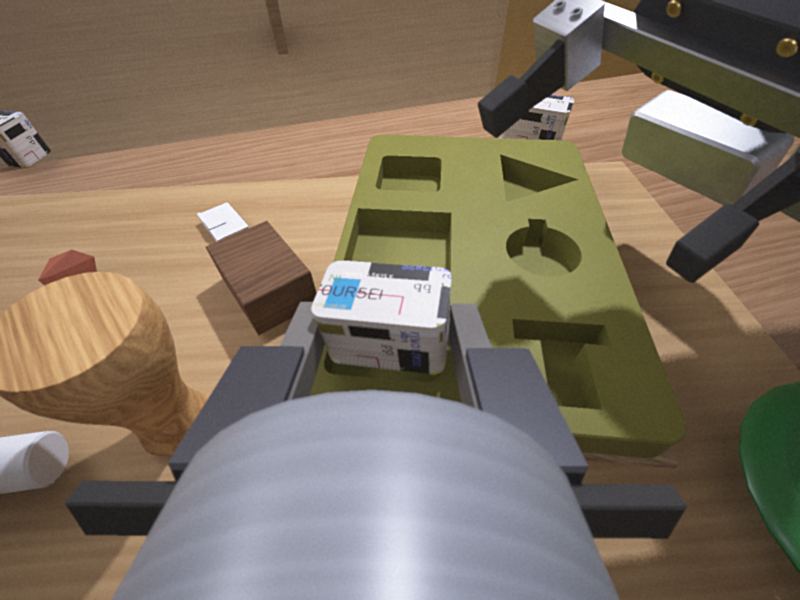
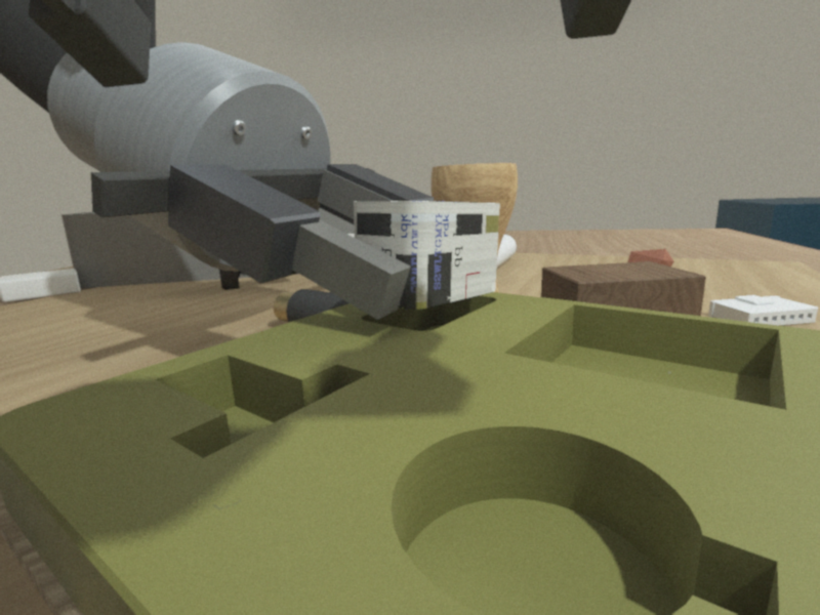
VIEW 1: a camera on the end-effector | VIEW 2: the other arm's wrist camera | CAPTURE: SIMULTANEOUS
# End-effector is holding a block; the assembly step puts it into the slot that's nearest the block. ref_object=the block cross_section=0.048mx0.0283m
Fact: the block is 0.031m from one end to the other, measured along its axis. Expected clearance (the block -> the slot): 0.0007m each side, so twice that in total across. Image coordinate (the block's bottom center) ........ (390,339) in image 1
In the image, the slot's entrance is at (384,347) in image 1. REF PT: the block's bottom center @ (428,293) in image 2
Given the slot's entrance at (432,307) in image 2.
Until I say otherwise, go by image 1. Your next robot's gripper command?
Swing the block's back end 3° right, pivoting on its bottom. Twist it 5° counterclockwise, as seen from its back end. Shift the block 0.30 cm left. Then guide it straight in.
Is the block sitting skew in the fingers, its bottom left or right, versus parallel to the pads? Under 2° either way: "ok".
right
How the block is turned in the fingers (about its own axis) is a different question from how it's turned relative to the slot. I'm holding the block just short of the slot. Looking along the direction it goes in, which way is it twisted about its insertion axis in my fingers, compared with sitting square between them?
Clockwise
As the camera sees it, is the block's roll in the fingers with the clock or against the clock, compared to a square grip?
with the clock
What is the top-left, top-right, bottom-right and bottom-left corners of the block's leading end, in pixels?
(345,309), (450,318), (443,375), (327,362)
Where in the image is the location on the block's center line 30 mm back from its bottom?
(382,292)
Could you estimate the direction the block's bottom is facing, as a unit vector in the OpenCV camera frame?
[0.08, 0.65, 0.76]
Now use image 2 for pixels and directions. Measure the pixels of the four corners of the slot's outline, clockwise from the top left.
(354,318), (436,290), (501,298), (427,333)
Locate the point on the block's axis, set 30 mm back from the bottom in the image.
(430,205)
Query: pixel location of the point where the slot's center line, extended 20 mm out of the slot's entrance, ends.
(431,251)
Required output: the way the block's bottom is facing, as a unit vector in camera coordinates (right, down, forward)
[-0.01, 0.98, 0.21]
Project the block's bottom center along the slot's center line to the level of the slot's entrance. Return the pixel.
(429,309)
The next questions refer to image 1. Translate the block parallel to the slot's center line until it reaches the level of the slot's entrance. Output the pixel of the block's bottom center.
(391,347)
